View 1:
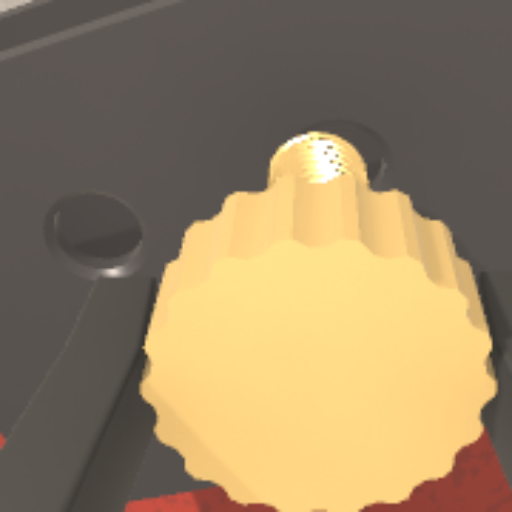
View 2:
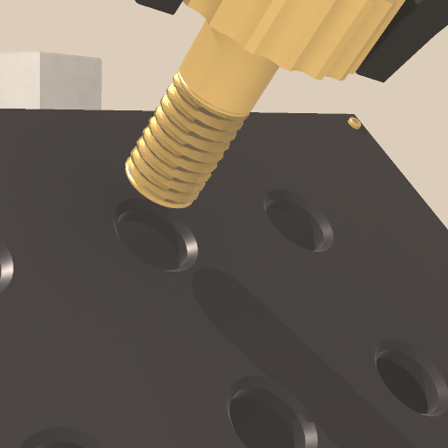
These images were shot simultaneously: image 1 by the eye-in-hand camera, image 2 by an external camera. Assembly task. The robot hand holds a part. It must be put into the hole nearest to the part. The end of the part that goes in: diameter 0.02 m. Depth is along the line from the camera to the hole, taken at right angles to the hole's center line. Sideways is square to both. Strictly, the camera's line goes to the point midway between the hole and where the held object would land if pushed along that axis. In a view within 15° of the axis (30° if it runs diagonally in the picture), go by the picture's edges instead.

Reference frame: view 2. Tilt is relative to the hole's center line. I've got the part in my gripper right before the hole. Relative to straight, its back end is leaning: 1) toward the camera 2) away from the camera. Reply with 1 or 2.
2
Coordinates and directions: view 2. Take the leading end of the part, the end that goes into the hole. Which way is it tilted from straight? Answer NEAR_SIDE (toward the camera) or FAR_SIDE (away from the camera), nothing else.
NEAR_SIDE
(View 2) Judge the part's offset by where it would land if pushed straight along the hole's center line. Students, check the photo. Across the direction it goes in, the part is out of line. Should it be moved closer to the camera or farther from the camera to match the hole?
Closer
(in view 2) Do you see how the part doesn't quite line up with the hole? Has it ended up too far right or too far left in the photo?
It's ended up too far left.
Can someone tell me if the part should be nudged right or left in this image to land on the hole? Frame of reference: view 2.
It should be nudged right.
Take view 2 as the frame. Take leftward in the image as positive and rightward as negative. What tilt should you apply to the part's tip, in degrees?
3°
